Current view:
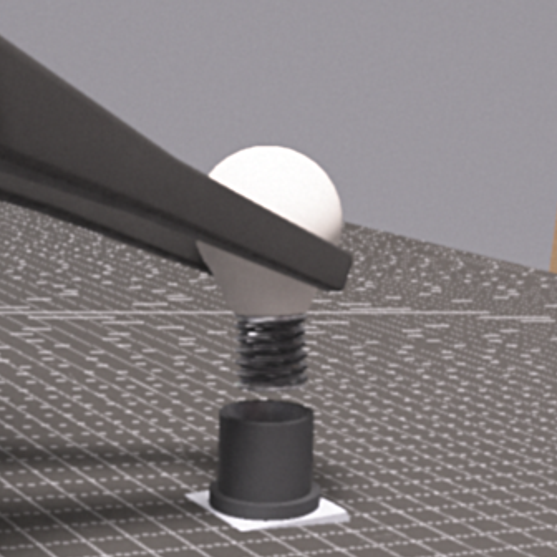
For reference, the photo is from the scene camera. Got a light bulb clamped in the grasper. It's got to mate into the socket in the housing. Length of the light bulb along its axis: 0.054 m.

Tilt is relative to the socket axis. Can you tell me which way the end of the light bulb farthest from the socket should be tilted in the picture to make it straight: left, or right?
Right
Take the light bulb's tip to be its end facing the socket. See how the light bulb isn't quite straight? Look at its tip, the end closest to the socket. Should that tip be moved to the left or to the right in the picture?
Left
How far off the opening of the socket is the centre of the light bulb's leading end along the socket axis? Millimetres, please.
5.6 mm
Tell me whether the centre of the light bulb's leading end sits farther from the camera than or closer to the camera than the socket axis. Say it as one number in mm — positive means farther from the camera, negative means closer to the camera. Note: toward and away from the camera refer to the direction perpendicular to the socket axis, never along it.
1.5
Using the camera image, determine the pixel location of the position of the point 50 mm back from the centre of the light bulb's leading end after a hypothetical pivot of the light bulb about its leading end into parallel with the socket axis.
[278, 165]
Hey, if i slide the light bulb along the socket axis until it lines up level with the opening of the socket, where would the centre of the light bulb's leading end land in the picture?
[271, 410]
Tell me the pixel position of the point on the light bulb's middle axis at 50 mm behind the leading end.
[266, 164]
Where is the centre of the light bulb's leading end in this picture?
[272, 386]
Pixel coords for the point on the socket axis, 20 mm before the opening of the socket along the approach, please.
[268, 325]
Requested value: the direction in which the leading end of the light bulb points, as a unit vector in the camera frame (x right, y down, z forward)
[0.02, 0.99, 0.12]
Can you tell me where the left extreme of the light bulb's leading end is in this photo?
[238, 387]
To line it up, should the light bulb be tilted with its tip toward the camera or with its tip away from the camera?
Tilt it 6° with its tip away from the camera.
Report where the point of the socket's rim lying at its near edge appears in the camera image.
[266, 422]
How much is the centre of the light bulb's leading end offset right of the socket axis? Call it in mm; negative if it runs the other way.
1.2
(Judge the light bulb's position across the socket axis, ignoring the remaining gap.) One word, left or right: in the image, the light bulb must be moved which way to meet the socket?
left
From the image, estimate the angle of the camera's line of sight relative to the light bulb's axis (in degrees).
81°
